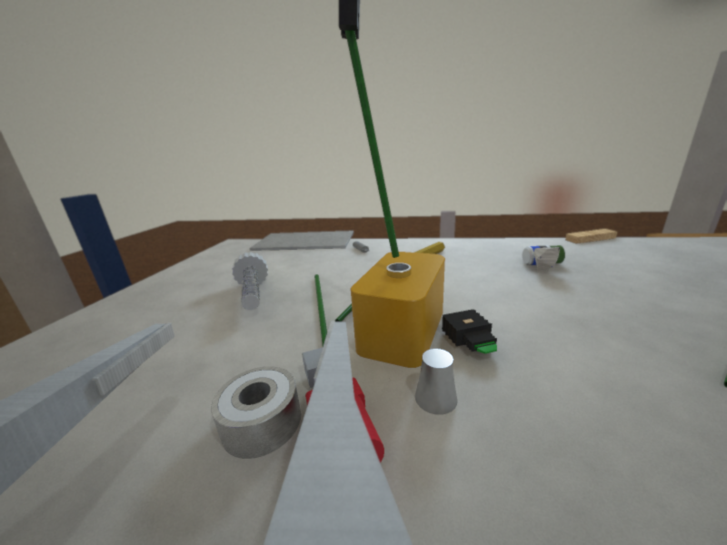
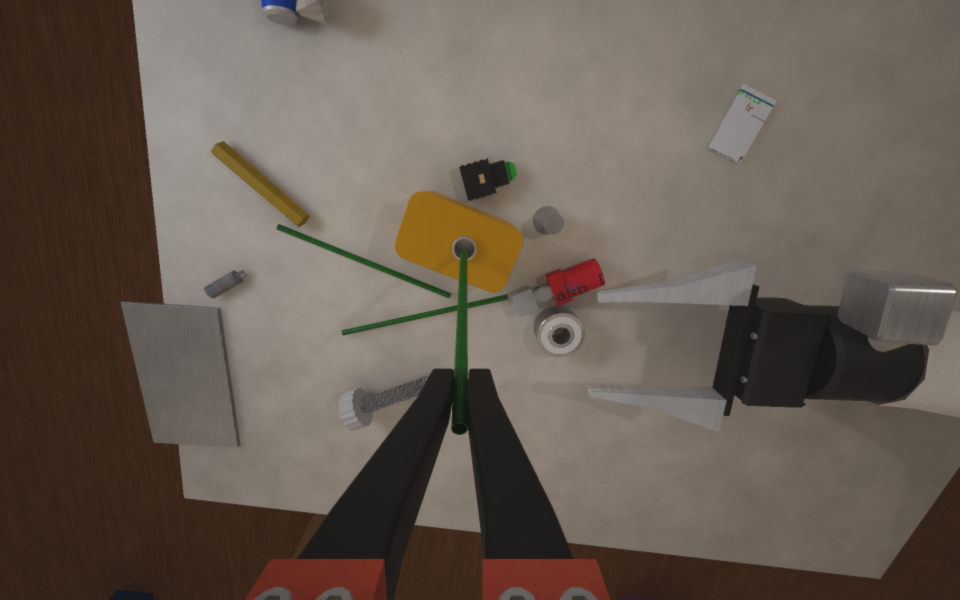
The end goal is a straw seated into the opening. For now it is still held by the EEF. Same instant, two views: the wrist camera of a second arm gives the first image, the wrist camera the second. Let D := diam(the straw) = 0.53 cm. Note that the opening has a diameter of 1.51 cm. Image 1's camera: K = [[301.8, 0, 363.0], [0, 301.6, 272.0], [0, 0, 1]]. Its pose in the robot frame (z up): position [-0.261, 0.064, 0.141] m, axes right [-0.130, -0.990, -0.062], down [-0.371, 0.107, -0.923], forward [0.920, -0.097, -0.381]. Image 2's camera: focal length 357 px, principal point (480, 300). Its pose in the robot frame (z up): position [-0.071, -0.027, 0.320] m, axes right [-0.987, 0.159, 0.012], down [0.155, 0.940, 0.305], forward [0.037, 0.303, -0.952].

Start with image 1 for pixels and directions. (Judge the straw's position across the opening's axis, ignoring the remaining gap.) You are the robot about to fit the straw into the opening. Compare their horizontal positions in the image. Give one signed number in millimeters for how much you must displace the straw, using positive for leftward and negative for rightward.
-1.9 mm

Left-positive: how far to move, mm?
-1.9 mm

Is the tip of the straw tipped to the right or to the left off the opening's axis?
Right

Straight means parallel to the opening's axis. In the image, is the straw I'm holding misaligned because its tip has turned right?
Yes

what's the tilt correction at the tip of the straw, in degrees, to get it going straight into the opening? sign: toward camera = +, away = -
+1.8°

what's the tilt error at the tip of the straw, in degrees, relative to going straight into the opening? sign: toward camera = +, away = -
-1.8°
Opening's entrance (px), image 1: (398, 267)
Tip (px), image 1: (395, 256)
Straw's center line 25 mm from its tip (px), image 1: (389, 223)
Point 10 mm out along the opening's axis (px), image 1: (398, 254)
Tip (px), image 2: (463, 253)
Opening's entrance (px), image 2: (464, 249)
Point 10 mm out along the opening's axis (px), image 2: (463, 251)
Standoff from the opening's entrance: 8.6 mm
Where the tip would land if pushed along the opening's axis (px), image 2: (464, 251)
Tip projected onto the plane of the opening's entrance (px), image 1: (396, 267)
